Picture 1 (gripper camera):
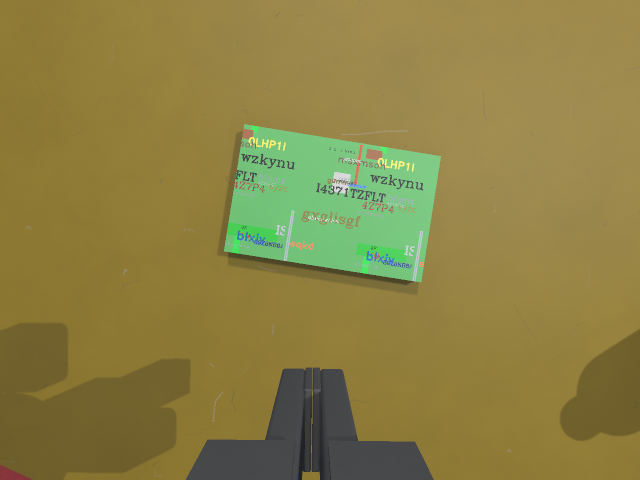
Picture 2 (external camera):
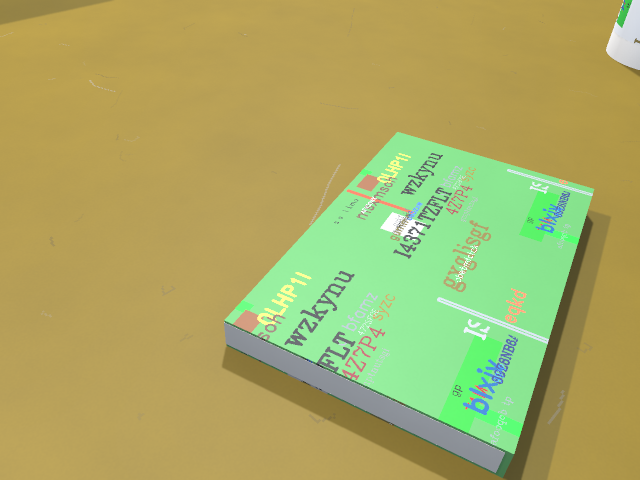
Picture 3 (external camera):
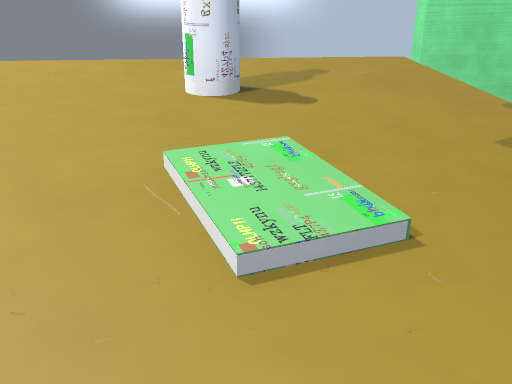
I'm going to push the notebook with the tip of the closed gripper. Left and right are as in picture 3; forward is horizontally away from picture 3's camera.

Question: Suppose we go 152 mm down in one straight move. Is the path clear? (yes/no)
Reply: no
